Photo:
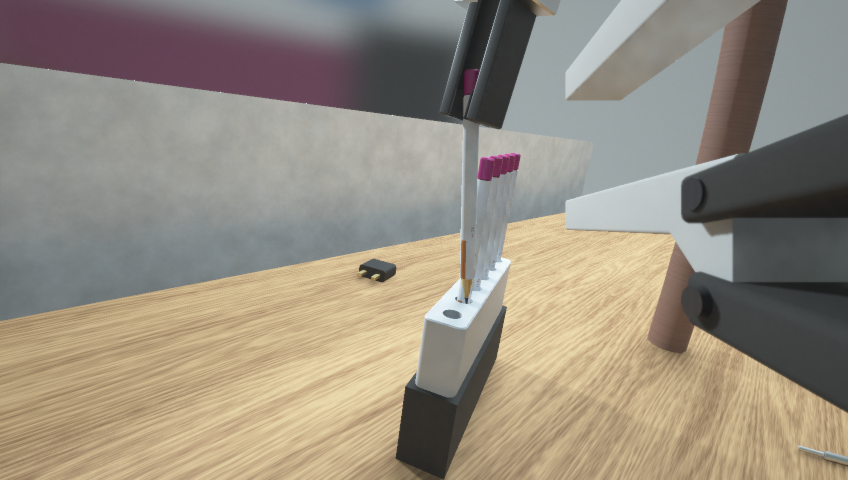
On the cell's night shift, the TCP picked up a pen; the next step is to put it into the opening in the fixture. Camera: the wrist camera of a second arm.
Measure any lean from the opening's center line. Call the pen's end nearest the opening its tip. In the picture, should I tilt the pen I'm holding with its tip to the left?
Yes

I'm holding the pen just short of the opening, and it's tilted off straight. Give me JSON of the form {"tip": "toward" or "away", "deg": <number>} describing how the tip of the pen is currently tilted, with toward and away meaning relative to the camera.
{"tip": "toward", "deg": 3.9}

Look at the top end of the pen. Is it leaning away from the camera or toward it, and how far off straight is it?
Away from the camera, 3.9 degrees

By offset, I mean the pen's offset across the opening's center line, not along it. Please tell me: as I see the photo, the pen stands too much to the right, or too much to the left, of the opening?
Too much to the right

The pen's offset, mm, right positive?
7.8 mm

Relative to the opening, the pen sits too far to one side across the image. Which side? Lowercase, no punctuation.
right
